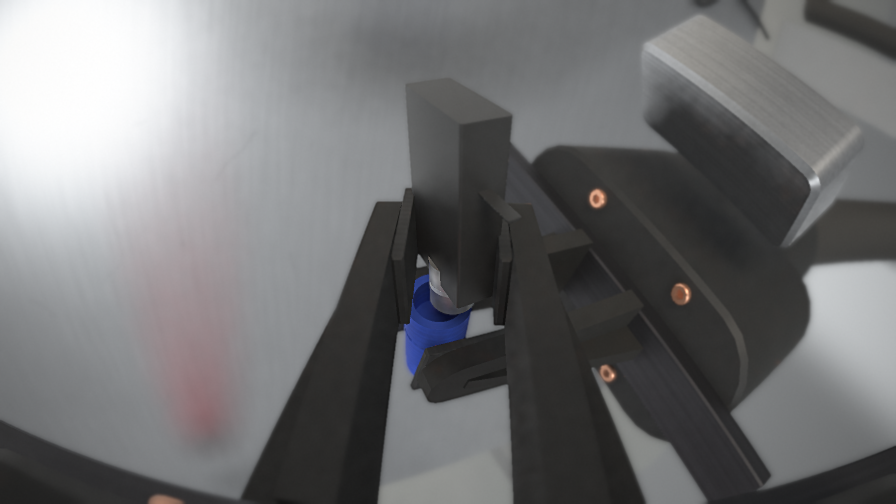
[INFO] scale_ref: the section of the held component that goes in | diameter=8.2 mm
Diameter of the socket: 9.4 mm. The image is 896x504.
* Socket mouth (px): (438, 300)
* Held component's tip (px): (452, 298)
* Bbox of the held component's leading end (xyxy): [431, 284, 474, 314]
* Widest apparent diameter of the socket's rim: 51 px
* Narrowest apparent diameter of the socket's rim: 42 px
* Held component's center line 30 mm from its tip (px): (453, 146)
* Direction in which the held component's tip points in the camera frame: [0.00, 0.78, 0.63]

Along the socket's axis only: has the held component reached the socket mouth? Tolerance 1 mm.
Yes
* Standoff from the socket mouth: 0.08 cm
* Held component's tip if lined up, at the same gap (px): (438, 297)
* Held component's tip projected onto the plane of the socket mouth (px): (452, 301)

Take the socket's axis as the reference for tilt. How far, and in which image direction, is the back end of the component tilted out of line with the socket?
5° to the left

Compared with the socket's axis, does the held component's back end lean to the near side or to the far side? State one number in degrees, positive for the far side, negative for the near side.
10

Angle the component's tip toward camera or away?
away
